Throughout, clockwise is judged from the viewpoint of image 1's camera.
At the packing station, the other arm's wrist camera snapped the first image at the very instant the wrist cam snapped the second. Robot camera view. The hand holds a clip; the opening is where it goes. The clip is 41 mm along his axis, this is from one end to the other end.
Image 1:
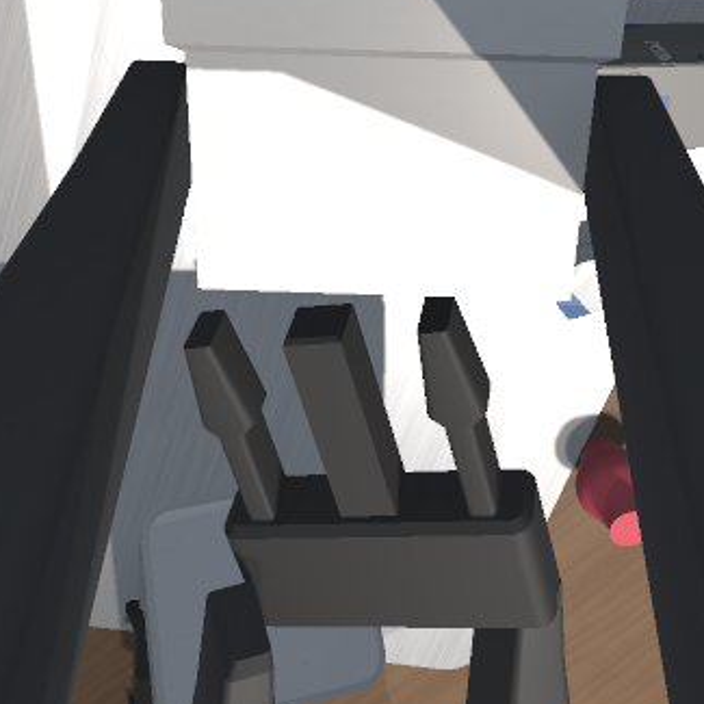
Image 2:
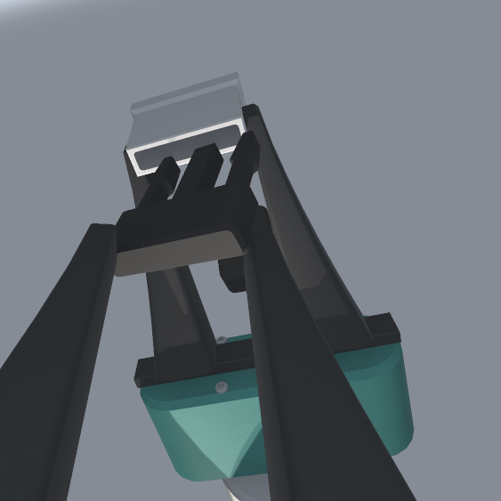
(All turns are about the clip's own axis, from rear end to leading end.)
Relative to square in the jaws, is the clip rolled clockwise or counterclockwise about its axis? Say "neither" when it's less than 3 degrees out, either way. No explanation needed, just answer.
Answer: Clockwise

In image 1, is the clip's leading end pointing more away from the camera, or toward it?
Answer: Toward
